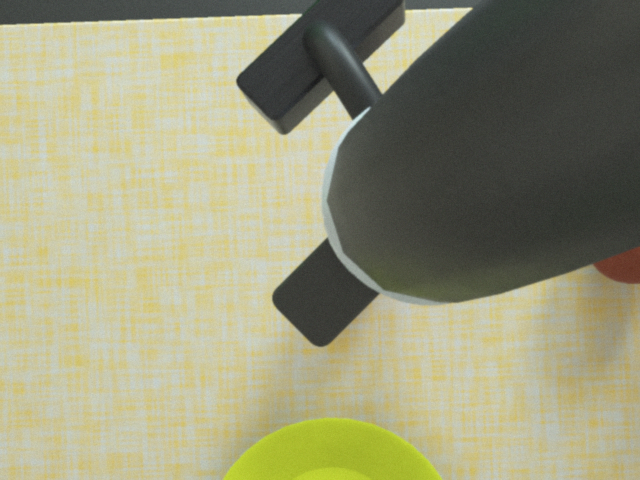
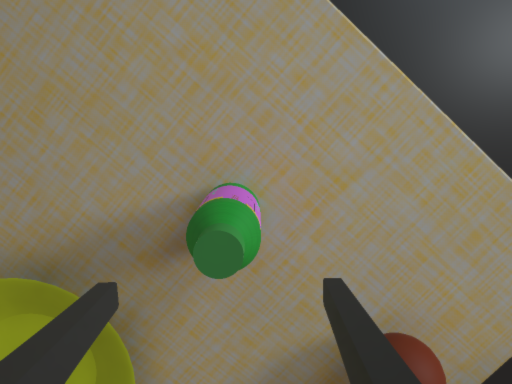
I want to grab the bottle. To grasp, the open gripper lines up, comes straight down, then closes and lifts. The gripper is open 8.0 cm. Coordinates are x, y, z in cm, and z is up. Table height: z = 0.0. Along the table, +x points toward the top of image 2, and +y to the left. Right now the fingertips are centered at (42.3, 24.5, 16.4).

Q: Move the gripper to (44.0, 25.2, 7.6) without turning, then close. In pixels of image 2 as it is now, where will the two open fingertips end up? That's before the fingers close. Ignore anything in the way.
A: (156, 204) and (286, 201)

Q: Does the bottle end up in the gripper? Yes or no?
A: No
